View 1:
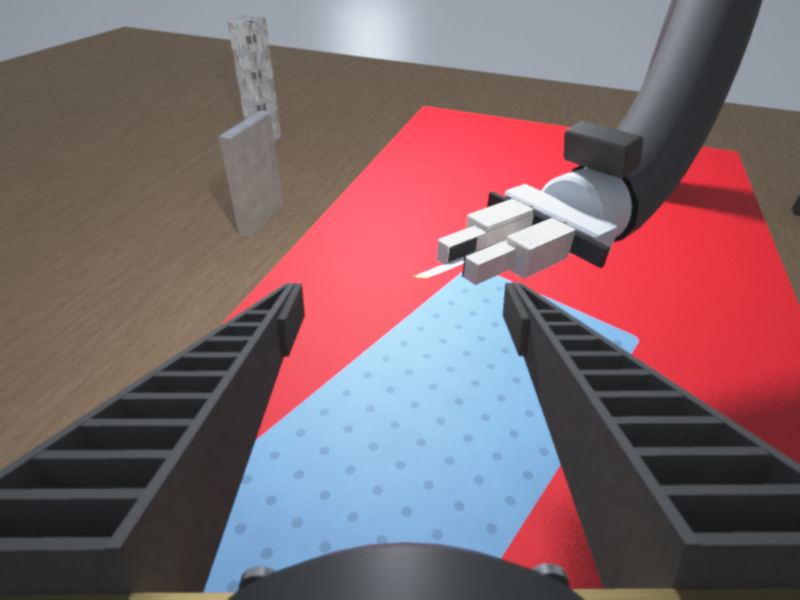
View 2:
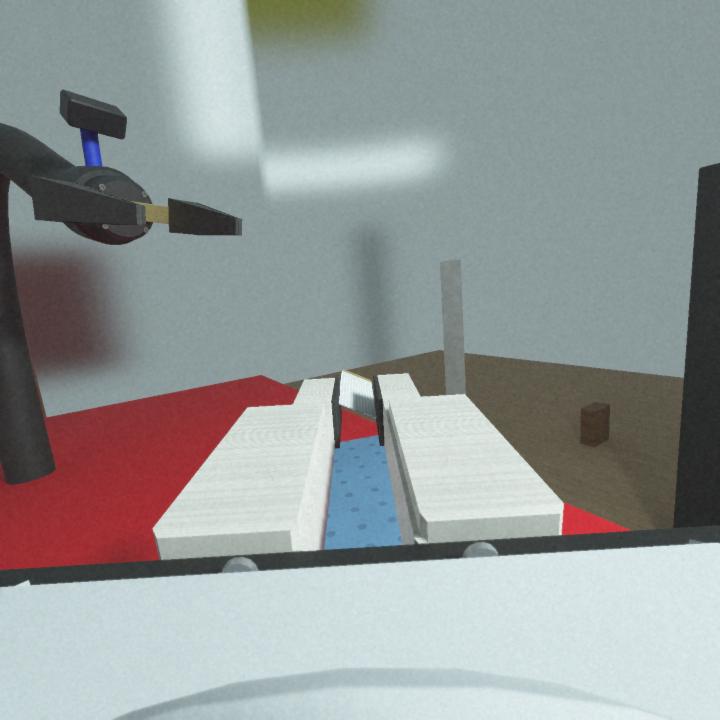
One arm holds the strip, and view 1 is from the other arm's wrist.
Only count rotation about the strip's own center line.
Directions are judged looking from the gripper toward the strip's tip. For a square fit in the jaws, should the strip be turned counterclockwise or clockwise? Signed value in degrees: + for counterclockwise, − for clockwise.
26

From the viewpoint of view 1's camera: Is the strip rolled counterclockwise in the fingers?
Yes

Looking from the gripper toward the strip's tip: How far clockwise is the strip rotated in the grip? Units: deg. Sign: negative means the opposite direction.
26

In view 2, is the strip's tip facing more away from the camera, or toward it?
Away

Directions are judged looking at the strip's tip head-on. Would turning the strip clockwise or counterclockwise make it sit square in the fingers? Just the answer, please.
Clockwise
